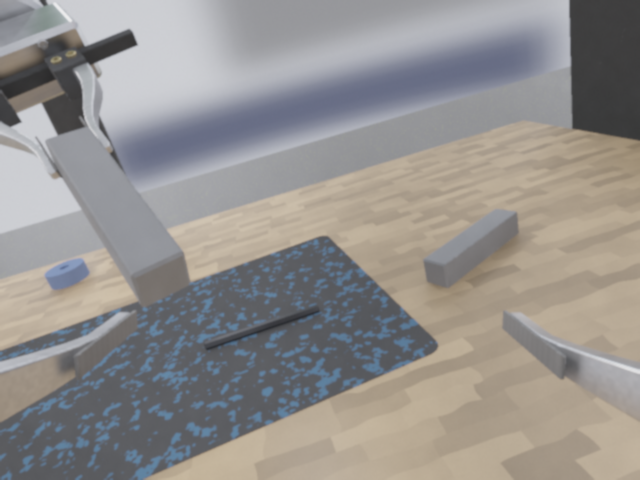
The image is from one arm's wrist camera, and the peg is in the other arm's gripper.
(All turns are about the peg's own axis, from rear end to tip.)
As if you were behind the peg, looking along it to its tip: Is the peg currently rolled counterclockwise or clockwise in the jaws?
Counterclockwise
